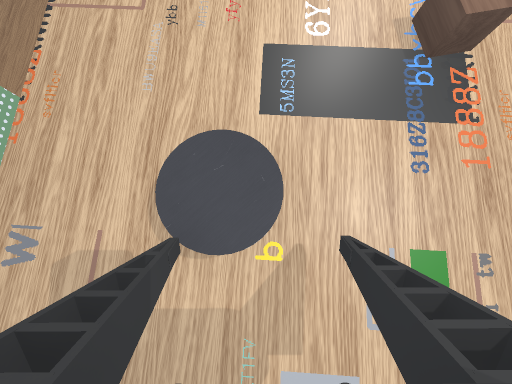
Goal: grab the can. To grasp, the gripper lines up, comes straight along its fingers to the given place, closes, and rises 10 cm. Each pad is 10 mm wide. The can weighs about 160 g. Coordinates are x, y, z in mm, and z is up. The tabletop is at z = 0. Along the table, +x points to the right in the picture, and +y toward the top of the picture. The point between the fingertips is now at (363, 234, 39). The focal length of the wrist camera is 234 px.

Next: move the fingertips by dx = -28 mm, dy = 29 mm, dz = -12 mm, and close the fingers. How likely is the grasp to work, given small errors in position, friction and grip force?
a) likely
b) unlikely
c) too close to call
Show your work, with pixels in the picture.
Open fingertips: (148, 200) and (290, 199)
Their height above the table: 27 mm
Way in: clear.
The fingers overlap it by 12 mm from their tips.
Width at the pads: 84 mm
Once gripped, the pads press on it about 5° from head-on.
Weight: about 160 g
Center of mass: (223, 194)
The pads can hold that.
Answer: a
